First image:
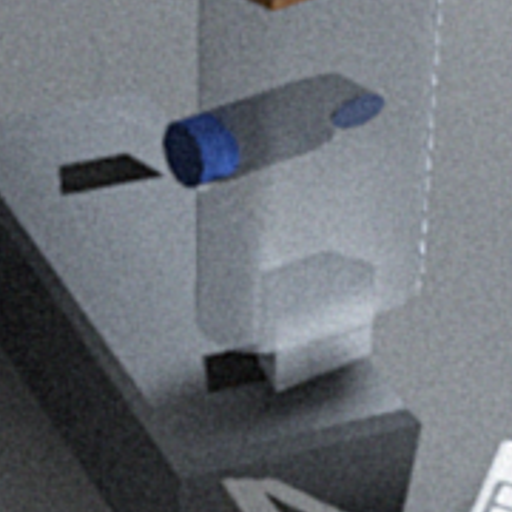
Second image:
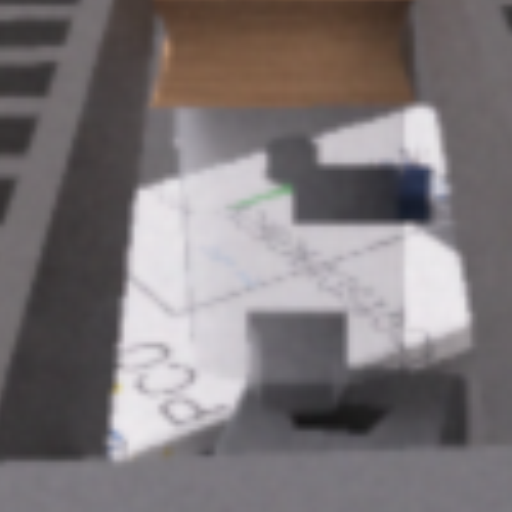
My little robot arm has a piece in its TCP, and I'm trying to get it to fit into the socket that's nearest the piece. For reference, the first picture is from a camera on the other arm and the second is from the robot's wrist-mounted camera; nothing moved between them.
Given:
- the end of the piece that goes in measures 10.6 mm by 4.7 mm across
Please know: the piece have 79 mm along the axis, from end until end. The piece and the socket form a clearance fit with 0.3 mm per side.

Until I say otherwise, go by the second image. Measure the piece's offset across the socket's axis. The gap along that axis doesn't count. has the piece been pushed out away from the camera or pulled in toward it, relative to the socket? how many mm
pushed out away from the camera, 3.0 mm
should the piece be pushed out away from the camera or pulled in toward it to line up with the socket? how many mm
pulled in toward the camera, 3.0 mm
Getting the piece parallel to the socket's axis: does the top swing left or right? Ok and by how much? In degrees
left, 1°
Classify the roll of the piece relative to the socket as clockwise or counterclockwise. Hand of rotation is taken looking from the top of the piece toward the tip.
counterclockwise
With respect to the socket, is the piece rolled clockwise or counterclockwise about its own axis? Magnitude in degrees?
counterclockwise, 10°
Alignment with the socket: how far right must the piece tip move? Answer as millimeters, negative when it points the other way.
+3.7
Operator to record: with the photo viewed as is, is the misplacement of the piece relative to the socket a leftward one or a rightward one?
Leftward
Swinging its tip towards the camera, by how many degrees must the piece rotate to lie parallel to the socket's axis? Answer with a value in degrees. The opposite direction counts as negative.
+8
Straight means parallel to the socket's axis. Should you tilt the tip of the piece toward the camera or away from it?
toward
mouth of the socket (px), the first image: (253, 364)
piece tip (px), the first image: (306, 363)
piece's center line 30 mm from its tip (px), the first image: (318, 55)
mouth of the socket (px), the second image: (334, 417)
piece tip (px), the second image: (298, 397)
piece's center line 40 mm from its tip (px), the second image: (288, 60)
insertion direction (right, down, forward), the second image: [0.04, 0.97, 0.25]
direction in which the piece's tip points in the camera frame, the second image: [0.02, 0.93, 0.37]
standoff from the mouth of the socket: 0.6 mm
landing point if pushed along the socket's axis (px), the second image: (298, 402)
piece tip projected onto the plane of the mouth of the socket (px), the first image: (305, 368)
